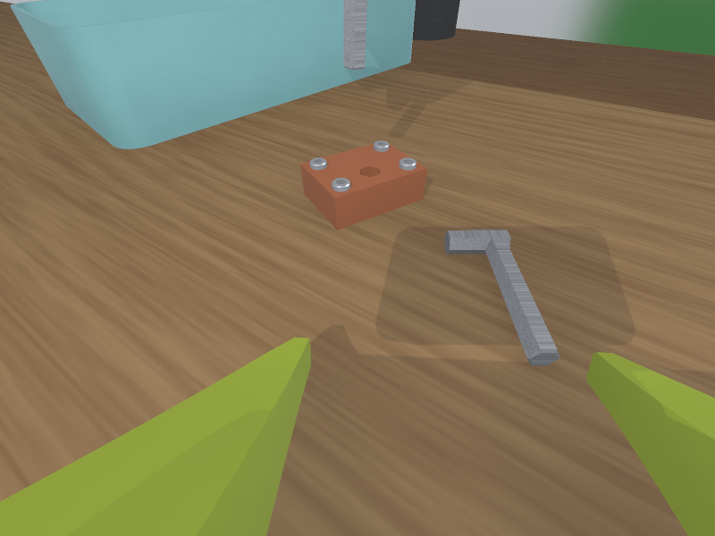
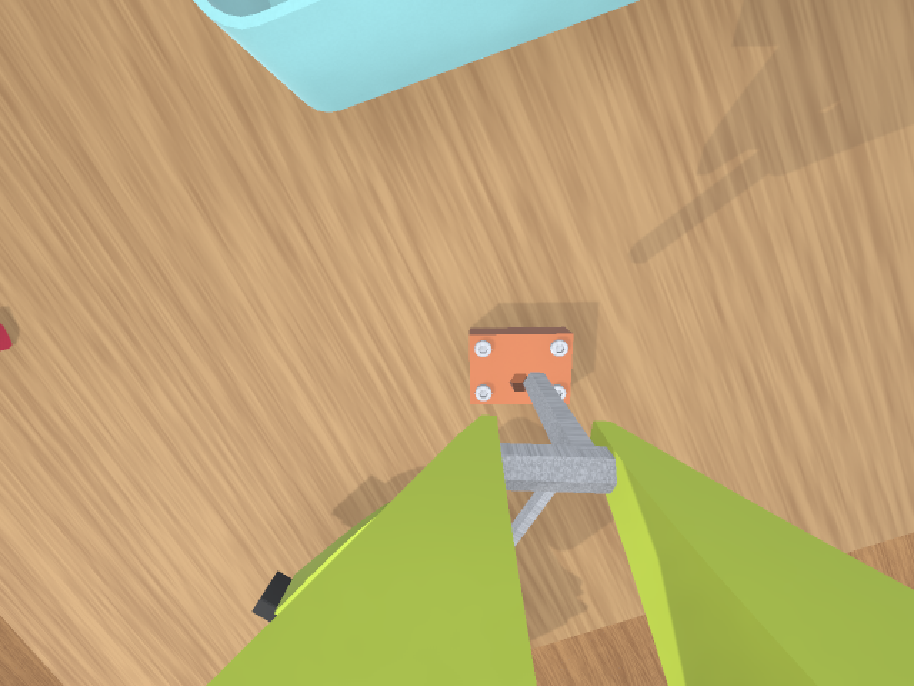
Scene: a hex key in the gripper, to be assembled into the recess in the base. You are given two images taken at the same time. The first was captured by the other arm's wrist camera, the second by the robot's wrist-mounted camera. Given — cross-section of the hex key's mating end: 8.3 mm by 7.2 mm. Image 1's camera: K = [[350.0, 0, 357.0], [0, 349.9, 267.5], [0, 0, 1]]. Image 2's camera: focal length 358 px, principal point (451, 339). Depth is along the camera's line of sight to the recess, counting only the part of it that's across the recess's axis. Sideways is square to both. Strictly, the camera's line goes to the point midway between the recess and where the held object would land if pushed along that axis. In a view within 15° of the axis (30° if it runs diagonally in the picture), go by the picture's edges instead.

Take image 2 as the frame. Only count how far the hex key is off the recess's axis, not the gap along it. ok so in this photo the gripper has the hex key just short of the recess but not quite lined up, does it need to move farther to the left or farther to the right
farther to the left

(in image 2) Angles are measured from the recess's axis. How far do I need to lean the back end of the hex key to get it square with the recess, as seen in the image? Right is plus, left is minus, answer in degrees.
-2°

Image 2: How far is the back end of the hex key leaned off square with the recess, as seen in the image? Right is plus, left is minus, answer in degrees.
2°

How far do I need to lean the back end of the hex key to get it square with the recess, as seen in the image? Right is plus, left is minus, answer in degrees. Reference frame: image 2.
-2°

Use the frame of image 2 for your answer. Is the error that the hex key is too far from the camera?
No

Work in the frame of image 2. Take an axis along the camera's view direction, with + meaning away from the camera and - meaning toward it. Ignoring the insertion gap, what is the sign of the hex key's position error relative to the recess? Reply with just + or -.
-

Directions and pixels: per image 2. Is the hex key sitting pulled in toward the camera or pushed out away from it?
Pulled in toward the camera, 11.0 mm.
